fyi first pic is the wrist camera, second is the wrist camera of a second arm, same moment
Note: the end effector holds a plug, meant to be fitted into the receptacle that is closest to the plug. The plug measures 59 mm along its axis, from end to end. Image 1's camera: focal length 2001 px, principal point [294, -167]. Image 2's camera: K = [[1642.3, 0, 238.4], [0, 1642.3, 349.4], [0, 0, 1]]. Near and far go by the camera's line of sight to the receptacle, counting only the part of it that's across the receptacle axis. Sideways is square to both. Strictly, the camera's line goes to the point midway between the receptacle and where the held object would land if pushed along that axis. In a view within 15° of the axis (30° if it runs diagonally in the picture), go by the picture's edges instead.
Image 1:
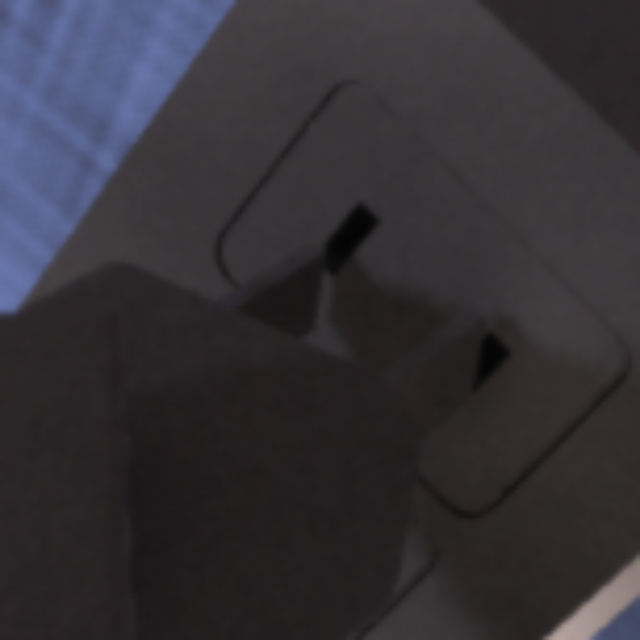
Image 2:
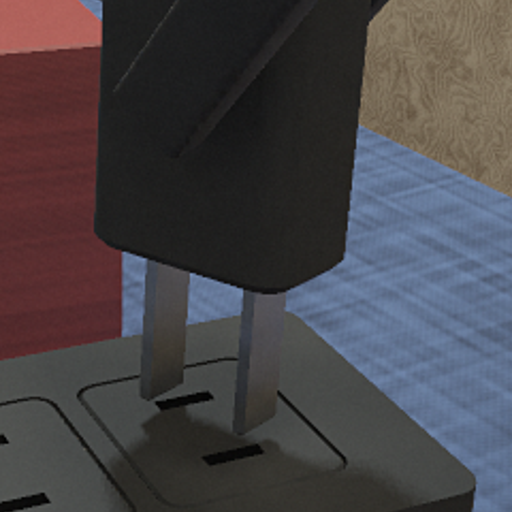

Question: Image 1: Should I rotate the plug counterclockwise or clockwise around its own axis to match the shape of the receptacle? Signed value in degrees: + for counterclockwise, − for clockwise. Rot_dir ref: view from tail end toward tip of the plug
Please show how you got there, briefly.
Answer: Across its tip, its midline runs from [306, 280] to [480, 355]
Matched to the receptacle, that would run from [322, 241] to [461, 395]
So it's rolled about 29° counterclockwise
Final answer: -29
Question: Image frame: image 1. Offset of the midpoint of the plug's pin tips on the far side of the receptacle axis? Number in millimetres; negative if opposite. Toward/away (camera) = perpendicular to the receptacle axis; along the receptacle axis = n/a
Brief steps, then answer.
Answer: Image 1: tip at [391, 317], receptacle at [410, 303]
Image 2: tip at [206, 408], receptacle at [208, 427]
Let g be the gap along the axis, d the offset away from image 1's camera, and s the offset downward in image 1
s ≈ -0.2 mm
In image 1 it looks 1.6 mm out along the axis: 0.65 g + 0.76 d = 1.6
In image 2 it looks 2.0 mm out along the axis: 0.86 g - 0.19 d - 0.48 s = 2.0
Solving: g = 2.3 mm, d = 0.2 mm
Final answer: 0.2
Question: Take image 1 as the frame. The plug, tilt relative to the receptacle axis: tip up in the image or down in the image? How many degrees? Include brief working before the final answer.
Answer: Tip at [391, 317]
20 mm back along its center line: [229, 434]
If it were straight, that would be at [233, 461]
The difference has a component of 22.6 px up in the image
At about 16.57 px/mm, that's 22.6 / 16.57 = 1.4 mm
Its tail end leans asin(1.4 / 20) = 4° that way, so its tip points down in the image
Final answer: down, 4 deg
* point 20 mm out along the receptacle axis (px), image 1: [257, 444]
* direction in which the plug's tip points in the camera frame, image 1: [0.54, -0.16, 0.83]
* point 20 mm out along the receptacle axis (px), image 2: [214, 265]
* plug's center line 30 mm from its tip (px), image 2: [225, 149]
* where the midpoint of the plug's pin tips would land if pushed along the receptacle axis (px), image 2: [206, 426]
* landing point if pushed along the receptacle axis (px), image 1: [406, 303]
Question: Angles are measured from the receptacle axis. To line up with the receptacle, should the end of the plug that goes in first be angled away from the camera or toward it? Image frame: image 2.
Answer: away
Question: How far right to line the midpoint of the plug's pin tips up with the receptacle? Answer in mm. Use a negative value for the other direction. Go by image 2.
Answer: 0.3
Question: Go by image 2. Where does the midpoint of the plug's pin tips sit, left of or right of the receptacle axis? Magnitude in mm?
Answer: left, 0.3 mm
